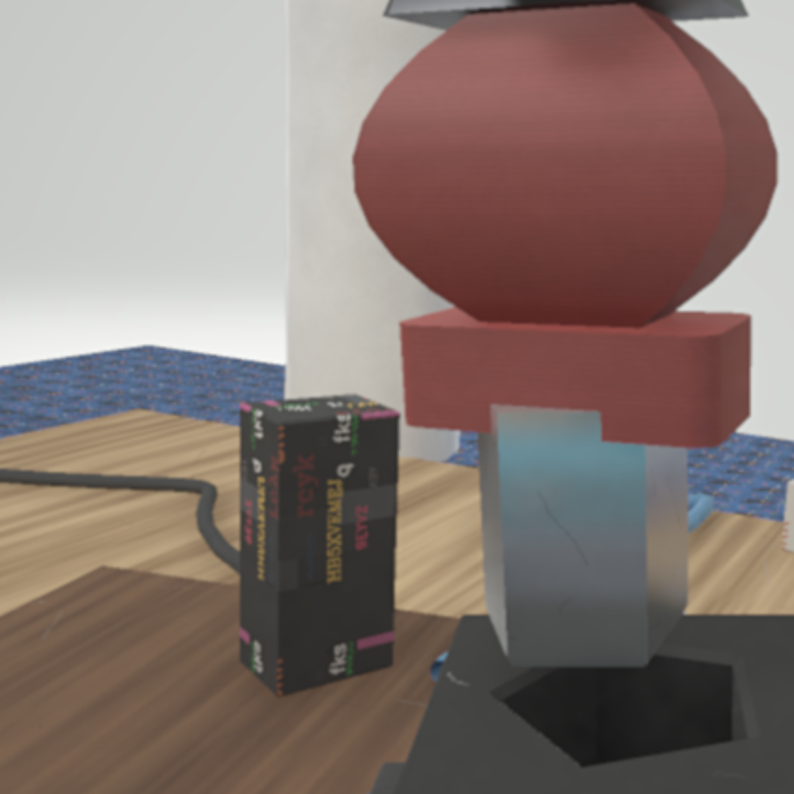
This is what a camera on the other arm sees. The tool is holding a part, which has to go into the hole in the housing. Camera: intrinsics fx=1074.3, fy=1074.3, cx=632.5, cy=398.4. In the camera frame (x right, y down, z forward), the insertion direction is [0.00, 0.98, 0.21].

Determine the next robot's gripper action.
Turn the part 19° counterclockwise, as seen from its rear end. Move the part 5.3 mm right and 5.3 mm closer to the camera. Then slide it straight in.

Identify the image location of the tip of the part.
(584, 628)

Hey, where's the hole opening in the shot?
(632, 692)

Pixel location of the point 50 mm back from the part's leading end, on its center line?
(572, 167)

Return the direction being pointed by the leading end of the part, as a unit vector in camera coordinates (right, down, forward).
[0.01, 0.98, 0.21]

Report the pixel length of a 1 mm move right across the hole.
9.3

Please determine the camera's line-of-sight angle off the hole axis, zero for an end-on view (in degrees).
63°

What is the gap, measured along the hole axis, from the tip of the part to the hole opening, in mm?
5.1 mm

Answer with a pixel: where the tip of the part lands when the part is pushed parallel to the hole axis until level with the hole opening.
(584, 670)

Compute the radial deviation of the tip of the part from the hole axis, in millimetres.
7.5 mm
